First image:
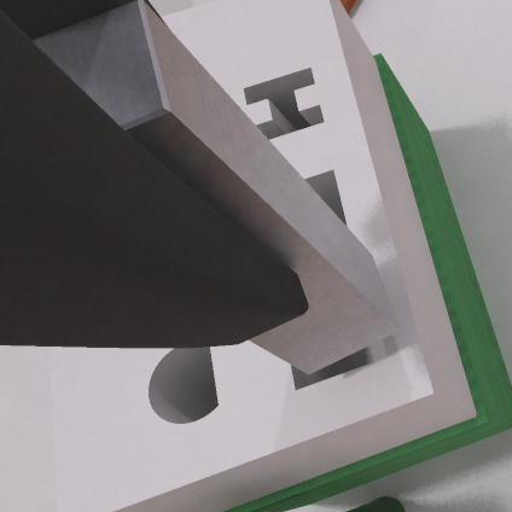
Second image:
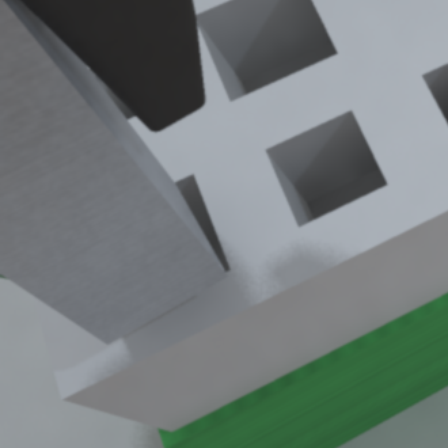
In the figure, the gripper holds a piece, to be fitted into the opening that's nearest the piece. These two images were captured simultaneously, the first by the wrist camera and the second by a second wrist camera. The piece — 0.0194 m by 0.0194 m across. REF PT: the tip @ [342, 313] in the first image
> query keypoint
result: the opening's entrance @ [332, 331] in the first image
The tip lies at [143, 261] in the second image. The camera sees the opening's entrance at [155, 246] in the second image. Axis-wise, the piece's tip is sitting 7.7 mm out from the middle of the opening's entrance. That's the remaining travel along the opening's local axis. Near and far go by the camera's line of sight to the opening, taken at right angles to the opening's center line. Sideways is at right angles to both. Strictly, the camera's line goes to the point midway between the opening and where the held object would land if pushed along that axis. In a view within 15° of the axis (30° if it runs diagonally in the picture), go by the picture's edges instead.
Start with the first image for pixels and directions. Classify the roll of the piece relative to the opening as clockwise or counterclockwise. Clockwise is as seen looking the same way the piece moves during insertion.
counterclockwise
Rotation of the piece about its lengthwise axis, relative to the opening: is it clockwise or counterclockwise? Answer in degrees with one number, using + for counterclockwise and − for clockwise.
7
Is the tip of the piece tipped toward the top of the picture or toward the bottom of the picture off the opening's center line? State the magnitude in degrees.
down, 4°
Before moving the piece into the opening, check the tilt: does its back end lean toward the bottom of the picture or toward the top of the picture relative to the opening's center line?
up
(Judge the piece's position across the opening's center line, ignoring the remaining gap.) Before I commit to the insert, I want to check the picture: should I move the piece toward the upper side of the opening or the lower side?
Move it toward the lower side in the picture.
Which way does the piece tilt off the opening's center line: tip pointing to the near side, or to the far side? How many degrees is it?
near side, 4°
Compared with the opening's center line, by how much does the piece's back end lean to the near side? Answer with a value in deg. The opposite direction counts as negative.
-4
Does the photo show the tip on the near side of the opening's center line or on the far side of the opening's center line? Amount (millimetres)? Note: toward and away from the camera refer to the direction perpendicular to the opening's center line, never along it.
near side, 3.7 mm
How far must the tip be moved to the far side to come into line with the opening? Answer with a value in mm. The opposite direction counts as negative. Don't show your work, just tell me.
3.7
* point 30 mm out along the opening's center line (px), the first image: [257, 289]
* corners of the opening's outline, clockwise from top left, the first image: [279, 305], [366, 275], [386, 357], [295, 390]
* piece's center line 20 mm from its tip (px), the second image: [90, 209]
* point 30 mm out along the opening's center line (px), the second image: [56, 175]
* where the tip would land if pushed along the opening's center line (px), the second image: [165, 275]
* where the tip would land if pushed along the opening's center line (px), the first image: [357, 322]
